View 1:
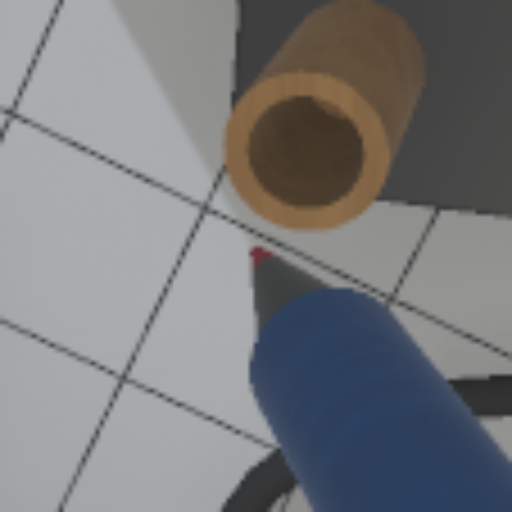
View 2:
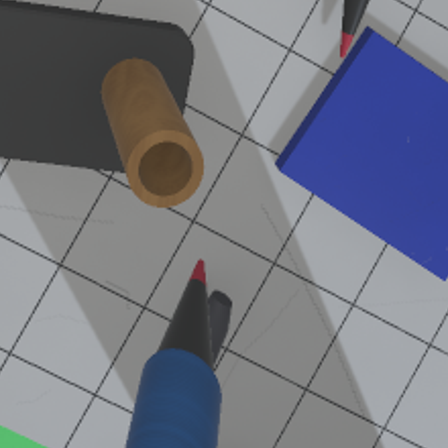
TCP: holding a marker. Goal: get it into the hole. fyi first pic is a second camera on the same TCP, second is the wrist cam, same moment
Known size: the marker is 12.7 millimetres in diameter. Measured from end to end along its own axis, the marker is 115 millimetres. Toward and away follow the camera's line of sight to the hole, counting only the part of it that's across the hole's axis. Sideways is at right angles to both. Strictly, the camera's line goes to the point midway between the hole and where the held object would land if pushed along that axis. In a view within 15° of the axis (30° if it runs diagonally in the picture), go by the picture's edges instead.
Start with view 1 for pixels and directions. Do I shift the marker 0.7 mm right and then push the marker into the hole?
Not yet. That move goes the wrong way. Swing the marker's tail end 18° left and 13° away from the camera, pivoting on its leading end. Move the marker 0.7 mm left. Then guide it straight in.

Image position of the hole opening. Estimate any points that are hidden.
(306, 152)

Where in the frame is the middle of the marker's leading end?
(256, 252)

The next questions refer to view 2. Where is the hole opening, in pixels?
(165, 168)

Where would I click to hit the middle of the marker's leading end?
(200, 262)

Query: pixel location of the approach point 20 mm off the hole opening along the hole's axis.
(187, 221)

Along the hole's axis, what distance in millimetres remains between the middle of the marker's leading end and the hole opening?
32.8 mm

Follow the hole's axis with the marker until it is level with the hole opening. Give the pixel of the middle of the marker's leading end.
(162, 168)

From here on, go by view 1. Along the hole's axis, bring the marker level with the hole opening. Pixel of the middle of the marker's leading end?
(312, 154)
